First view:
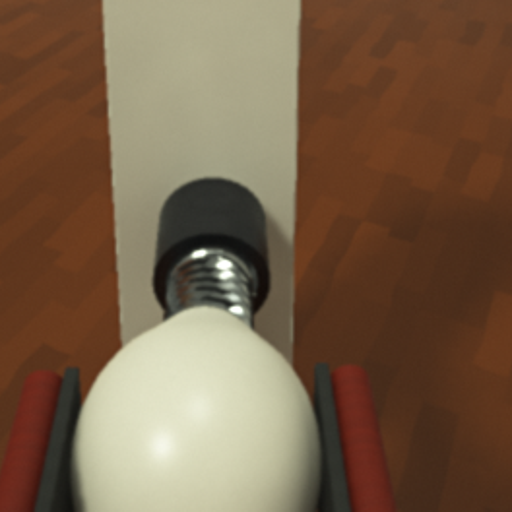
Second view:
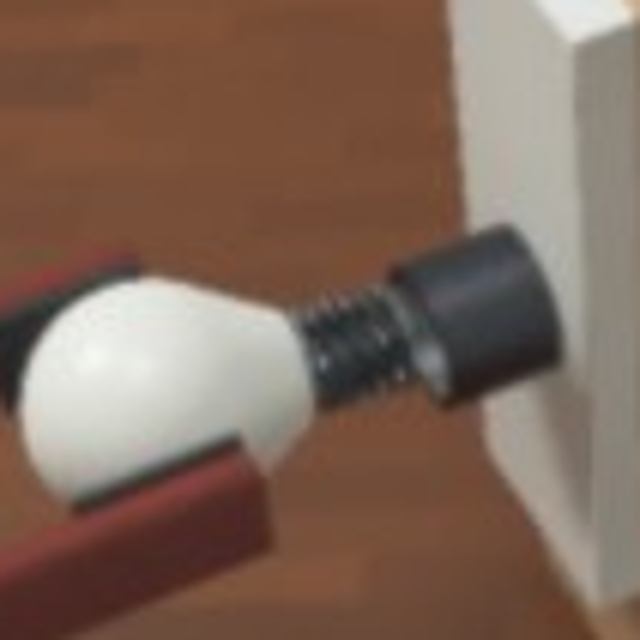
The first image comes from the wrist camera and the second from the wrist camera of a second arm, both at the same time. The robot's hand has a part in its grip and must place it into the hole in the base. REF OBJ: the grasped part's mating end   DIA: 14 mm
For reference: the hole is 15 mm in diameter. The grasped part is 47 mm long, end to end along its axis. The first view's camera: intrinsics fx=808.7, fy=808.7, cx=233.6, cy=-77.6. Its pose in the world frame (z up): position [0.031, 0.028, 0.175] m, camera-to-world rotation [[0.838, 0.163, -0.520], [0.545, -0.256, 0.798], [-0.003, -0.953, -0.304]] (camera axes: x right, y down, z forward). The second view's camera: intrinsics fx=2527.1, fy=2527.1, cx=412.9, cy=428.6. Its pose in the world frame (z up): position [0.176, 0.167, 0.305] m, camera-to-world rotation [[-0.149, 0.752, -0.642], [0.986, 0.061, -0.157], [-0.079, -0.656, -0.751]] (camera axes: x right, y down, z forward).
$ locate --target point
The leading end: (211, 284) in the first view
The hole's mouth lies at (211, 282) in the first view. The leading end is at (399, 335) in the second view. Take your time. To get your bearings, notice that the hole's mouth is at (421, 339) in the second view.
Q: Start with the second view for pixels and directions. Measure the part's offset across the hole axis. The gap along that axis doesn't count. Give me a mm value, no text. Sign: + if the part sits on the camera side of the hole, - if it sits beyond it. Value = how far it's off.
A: 2
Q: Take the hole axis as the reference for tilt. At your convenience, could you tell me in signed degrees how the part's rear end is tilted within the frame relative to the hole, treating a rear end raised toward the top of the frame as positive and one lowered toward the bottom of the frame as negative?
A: +5°
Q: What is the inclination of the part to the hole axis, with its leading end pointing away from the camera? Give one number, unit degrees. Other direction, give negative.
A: +1
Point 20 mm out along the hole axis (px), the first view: (210, 385)
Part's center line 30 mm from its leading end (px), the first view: (198, 443)
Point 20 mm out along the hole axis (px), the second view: (273, 398)
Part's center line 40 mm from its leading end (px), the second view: (87, 429)
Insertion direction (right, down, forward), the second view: [0.90, -0.37, 0.23]
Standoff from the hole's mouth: 3 mm
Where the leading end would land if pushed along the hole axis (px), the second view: (420, 327)
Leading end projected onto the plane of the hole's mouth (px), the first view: (212, 271)
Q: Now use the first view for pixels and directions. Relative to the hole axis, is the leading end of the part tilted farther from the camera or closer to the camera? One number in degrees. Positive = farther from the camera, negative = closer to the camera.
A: +4
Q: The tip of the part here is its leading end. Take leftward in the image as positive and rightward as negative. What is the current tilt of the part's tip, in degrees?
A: -3°
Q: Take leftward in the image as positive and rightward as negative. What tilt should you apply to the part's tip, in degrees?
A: 3°
